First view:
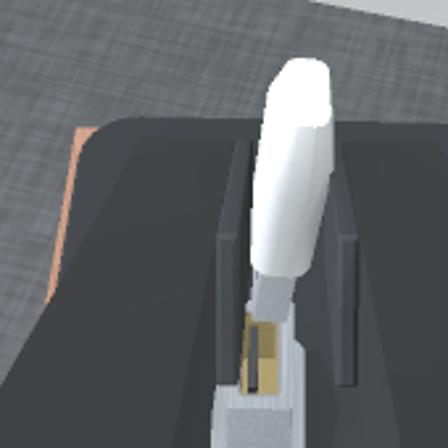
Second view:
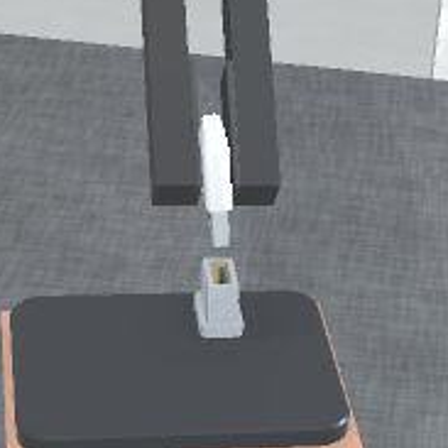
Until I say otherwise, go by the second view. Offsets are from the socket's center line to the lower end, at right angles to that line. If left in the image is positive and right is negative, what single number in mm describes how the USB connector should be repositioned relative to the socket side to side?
-1 mm

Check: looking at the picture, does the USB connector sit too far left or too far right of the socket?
Too far left

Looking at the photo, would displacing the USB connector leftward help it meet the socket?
No

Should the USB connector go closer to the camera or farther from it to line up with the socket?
Farther

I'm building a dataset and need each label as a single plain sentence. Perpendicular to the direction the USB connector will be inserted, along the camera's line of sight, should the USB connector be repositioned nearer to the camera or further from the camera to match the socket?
It should be repositioned further from the camera.

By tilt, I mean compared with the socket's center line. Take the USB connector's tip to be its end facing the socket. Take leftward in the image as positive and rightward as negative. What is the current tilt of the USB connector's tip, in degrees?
-6°
